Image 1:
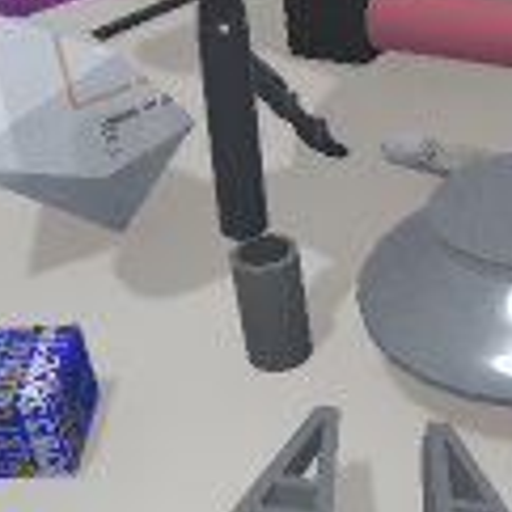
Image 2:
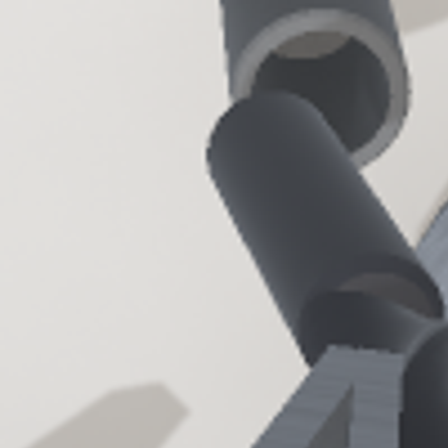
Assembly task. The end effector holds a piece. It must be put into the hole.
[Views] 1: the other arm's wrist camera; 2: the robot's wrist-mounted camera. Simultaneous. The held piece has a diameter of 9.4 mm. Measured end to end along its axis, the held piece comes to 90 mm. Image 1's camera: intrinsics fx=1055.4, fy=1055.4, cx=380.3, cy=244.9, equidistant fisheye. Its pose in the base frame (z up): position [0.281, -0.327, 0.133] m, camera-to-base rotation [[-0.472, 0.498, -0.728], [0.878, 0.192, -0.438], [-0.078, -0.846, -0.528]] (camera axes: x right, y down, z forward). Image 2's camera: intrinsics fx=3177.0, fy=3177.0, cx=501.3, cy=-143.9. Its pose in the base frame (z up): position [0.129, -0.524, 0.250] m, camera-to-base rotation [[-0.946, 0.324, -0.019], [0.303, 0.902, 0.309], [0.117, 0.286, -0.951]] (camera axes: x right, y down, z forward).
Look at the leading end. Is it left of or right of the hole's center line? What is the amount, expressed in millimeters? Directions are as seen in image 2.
Left, 5 mm
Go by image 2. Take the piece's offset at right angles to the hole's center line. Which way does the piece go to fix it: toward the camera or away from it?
Toward the camera, 1 mm.
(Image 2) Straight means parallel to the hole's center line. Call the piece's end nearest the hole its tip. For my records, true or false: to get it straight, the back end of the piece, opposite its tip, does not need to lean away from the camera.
False
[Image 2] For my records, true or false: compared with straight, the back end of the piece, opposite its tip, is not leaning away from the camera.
True
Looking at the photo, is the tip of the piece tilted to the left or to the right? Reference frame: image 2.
To the left.
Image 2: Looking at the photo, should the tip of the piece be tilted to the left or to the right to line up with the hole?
To the right.
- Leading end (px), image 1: x=245, y=232
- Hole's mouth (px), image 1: x=263, y=250
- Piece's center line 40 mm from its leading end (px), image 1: x=222, y=24
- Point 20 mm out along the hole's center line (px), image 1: x=249, y=160
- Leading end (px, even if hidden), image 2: x=267, y=149
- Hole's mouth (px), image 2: x=321, y=96
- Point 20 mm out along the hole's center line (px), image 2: x=339, y=199
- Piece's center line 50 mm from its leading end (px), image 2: x=406, y=383
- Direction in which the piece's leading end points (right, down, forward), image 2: [-0.23, -0.19, 0.95]
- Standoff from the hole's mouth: 7 mm
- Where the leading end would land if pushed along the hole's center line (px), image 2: x=263, y=115
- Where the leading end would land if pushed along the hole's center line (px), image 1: x=250, y=262
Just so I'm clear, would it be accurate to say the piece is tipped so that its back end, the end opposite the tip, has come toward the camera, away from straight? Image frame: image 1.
No
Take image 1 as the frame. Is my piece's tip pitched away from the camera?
No.
